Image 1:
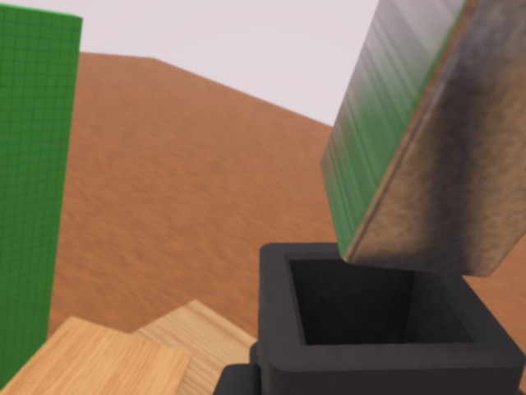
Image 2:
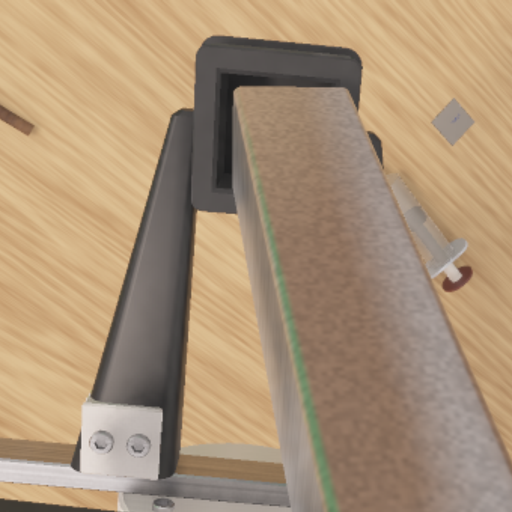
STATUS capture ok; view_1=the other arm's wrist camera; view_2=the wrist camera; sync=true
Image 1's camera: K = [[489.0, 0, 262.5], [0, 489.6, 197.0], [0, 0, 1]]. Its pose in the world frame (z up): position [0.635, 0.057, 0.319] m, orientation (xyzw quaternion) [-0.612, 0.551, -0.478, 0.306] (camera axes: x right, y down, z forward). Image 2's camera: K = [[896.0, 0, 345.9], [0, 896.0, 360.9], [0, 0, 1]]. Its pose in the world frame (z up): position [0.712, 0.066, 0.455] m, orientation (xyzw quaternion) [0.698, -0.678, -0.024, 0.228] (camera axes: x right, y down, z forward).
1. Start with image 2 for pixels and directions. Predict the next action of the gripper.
Swing the gripped extrusion's back end 8.1° left and 20.5° up in the image, pivoting on its tip. Roll it 2.5° clockwise, as seen from its back end. Move the gripped extrusion 3 mm left and 1 mm down in the image. Then guide it straight in.
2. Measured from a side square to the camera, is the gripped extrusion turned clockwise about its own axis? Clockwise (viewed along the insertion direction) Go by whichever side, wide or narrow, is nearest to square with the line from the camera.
Yes
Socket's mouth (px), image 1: (370, 291)
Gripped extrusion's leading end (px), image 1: (399, 213)
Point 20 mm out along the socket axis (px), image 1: (387, 156)
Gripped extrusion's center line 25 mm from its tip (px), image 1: (495, 38)
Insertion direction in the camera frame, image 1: [-0.02, 0.92, 0.38]
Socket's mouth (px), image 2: (274, 137)
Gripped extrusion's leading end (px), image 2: (289, 141)
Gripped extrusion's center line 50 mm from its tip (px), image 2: (341, 313)
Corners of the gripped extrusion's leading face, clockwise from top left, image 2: (233, 86), (350, 87), (340, 190), (232, 192)
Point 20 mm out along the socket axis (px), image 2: (271, 150)
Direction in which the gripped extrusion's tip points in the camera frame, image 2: [-0.19, -0.65, 0.74]
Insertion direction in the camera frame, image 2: [-0.05, -0.35, 0.94]
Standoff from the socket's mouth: 12 mm
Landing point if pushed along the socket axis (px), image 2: (290, 134)
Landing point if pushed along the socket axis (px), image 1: (389, 287)
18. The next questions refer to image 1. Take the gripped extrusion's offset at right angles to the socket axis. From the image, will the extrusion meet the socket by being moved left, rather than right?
Yes
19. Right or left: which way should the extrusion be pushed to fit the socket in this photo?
It should be pushed to the left.
